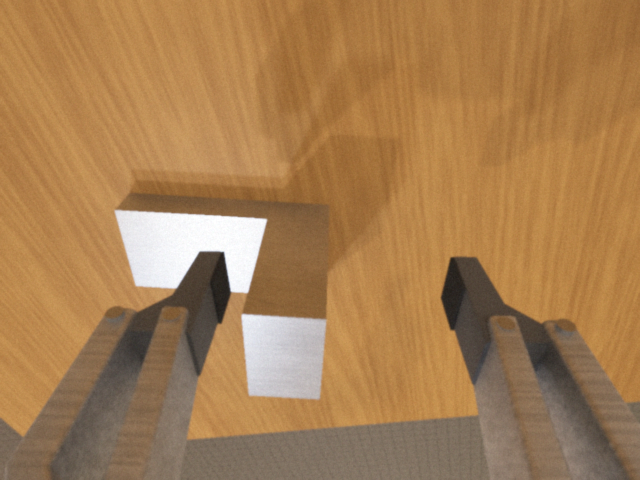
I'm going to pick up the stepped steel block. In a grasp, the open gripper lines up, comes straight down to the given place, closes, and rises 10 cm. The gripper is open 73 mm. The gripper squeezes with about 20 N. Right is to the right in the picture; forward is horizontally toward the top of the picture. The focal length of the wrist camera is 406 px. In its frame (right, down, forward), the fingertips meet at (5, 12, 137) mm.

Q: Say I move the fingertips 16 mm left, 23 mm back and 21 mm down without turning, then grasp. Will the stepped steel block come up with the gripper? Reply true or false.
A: true

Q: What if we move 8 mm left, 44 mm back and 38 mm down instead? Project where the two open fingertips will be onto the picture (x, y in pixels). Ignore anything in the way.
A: (241, 290) and (394, 294)

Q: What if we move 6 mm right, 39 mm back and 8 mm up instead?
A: (252, 365) and (447, 371)
